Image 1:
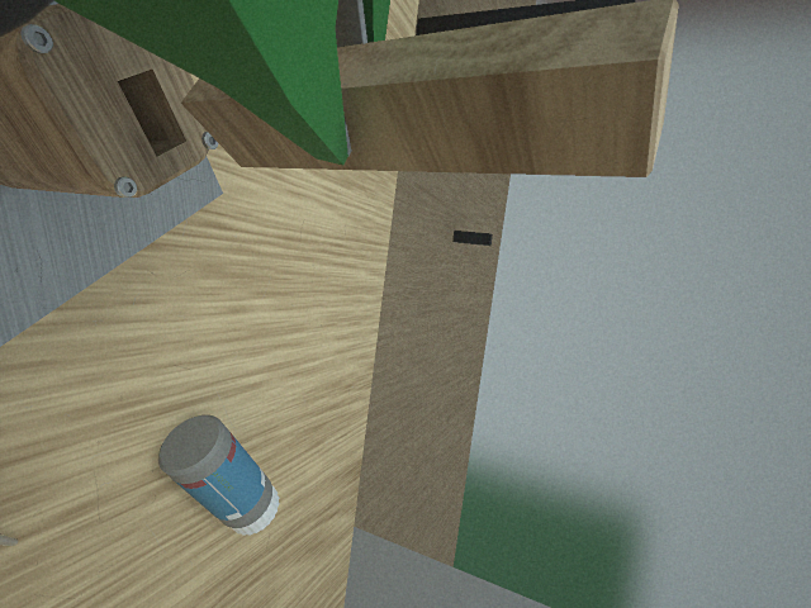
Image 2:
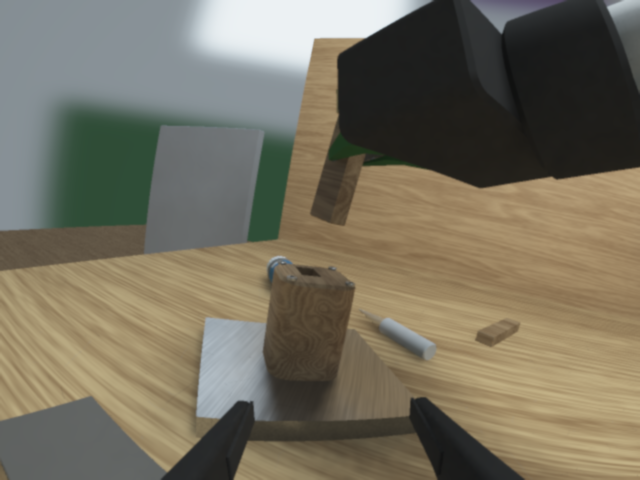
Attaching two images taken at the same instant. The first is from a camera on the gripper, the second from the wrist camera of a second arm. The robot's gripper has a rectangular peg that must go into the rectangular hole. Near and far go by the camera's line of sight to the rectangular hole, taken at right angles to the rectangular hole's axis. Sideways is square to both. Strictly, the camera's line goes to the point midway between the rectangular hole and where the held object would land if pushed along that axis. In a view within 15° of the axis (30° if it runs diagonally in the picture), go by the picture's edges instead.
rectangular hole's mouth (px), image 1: (154, 113)
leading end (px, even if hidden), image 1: (223, 120)
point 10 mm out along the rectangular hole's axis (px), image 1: (178, 113)
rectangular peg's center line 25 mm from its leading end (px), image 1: (295, 116)
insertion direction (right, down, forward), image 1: [-0.91, -0.15, 0.40]
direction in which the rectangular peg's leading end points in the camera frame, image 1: [-0.85, -0.17, 0.49]
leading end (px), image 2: (326, 220)
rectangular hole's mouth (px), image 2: (307, 271)
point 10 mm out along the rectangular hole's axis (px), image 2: (310, 255)
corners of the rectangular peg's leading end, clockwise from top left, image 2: (311, 215), (323, 218), (342, 226), (329, 223)
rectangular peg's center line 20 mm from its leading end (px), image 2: (335, 189)
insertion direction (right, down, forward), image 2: [-0.17, 0.98, 0.13]
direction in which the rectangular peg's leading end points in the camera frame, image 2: [-0.27, 0.95, 0.16]
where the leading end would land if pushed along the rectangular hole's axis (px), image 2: (317, 272)
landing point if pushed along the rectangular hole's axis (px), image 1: (137, 121)
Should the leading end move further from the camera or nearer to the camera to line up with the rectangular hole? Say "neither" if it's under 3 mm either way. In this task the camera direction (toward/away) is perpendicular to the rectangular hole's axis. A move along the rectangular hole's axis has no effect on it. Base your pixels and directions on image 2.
neither
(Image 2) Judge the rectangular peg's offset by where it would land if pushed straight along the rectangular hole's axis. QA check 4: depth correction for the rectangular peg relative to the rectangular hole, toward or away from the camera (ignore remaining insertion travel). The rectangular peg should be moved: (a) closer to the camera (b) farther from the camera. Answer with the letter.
a
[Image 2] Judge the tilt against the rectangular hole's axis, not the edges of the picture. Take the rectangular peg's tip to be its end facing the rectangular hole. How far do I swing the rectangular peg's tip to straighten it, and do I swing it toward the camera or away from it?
2°, toward the camera
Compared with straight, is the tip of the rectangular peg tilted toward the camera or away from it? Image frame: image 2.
The tip is tilted 2° away from the camera.
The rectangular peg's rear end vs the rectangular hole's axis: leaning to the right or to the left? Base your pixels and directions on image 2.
right
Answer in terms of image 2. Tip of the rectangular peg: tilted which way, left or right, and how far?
6° to the left
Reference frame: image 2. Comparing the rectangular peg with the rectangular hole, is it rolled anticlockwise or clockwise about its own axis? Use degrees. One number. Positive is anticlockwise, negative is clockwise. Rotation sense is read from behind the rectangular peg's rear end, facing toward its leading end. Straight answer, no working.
23
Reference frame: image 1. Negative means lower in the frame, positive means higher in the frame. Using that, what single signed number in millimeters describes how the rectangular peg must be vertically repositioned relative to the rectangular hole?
+2.0 mm
